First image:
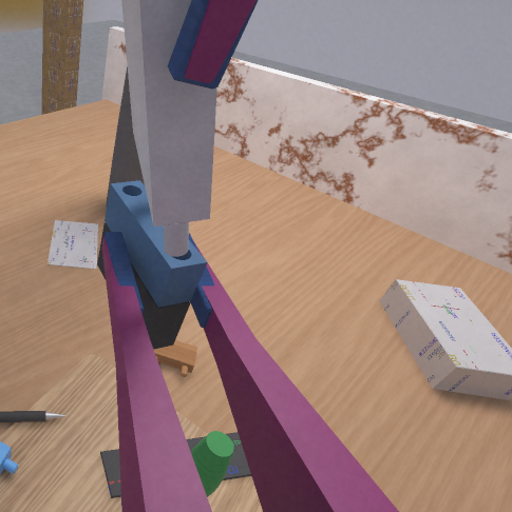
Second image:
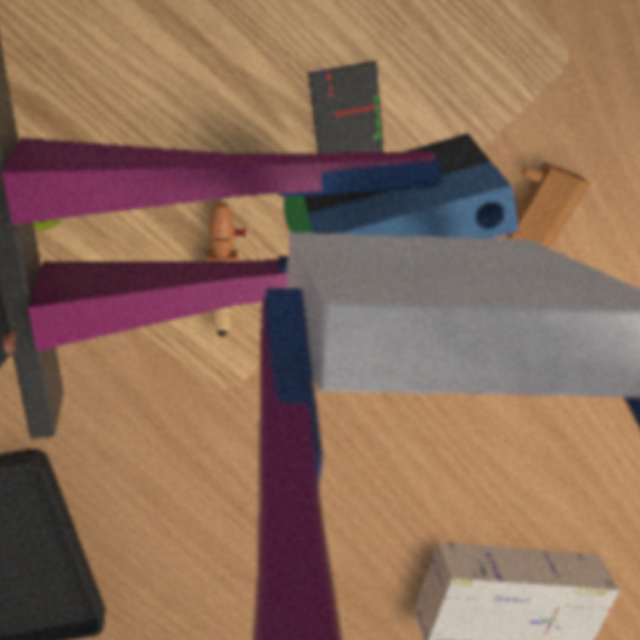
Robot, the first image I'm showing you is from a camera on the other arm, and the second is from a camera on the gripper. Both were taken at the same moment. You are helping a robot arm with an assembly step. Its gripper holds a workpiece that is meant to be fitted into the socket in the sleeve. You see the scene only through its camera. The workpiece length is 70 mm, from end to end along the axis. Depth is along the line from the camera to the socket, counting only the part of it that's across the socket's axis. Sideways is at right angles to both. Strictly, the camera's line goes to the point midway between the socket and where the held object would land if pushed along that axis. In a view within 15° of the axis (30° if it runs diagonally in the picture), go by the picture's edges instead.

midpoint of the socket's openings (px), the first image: (153, 218)
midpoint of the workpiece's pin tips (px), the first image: (166, 213)
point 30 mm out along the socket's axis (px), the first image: (180, 116)
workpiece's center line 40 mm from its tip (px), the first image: (161, 54)
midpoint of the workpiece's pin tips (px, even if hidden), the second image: (394, 253)
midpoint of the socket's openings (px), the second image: (416, 236)
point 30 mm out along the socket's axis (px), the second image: (450, 305)
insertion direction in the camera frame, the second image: [-0.04, -0.52, 0.86]
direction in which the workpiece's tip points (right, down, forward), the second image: [-0.04, -0.28, 0.96]
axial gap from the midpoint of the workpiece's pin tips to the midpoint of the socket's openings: 6 mm
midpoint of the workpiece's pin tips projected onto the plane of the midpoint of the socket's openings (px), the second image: (389, 241)
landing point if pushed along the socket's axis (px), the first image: (161, 230)
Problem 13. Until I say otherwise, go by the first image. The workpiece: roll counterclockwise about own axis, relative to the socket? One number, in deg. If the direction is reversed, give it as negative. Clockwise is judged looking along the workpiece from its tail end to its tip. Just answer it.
-19
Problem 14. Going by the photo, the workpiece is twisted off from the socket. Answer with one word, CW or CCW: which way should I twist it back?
CCW
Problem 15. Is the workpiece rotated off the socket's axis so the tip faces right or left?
right
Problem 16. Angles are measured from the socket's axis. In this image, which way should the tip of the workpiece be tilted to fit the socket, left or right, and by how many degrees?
Left, 14 degrees
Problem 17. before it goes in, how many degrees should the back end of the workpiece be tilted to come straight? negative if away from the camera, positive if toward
-5°
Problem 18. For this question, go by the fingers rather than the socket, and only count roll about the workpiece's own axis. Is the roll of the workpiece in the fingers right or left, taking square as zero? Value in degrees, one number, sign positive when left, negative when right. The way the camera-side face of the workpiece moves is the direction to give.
0
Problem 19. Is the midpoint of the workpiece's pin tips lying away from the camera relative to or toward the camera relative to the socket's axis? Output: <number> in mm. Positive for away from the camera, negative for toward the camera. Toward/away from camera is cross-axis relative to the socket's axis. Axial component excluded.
-5
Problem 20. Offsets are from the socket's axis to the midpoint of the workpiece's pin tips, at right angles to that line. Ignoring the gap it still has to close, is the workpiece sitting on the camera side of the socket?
Yes
